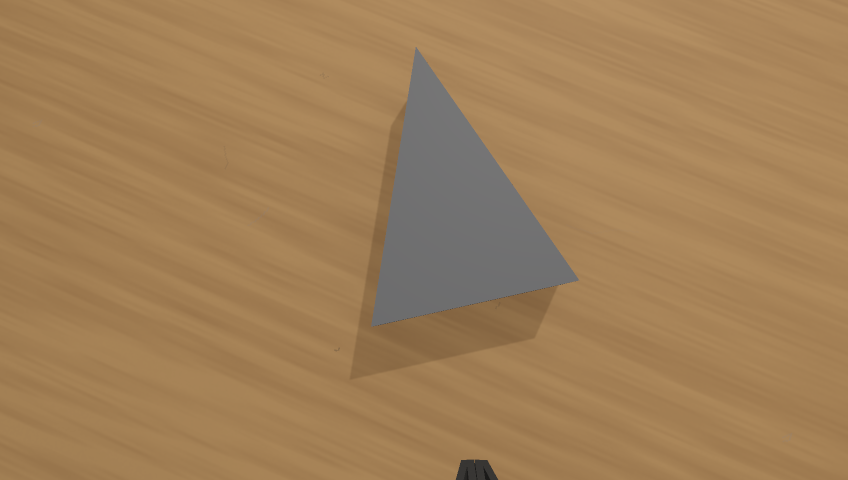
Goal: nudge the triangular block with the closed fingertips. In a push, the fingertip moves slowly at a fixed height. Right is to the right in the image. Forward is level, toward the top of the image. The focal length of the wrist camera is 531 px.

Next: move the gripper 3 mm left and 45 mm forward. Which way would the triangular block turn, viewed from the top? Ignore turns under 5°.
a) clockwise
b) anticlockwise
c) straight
c

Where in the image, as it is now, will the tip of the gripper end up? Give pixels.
(457, 276)

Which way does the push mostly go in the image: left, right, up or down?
up

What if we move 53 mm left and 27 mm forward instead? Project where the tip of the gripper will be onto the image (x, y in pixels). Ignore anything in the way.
(254, 352)
